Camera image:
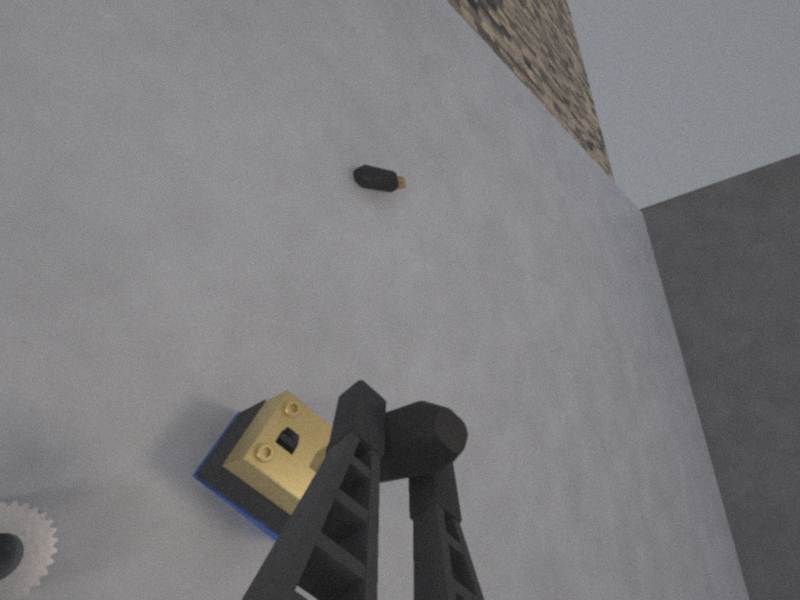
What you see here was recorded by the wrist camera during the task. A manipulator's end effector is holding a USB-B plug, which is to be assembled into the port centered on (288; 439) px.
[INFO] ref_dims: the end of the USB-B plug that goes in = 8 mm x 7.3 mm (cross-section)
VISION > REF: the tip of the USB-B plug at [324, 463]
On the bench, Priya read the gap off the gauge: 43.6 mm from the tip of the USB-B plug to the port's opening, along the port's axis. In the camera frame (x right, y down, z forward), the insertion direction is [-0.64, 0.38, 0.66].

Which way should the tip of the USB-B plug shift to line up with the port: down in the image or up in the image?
up

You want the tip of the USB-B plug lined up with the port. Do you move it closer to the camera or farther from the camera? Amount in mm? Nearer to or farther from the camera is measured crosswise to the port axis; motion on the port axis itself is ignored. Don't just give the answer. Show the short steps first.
Tip at [324, 463], port at [288, 439]
Gap along the axis ≈ 43.6 mm
Pushed straight in, it lands at [256, 482]
Its miss has a component of 41.3 px closer to the camera
Scale that way ≈ 2.65 px/mm
Offset = 41.3 / 2.65 = 15.6 mm
Answer: farther, 15.6 mm
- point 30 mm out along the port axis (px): [333, 423]
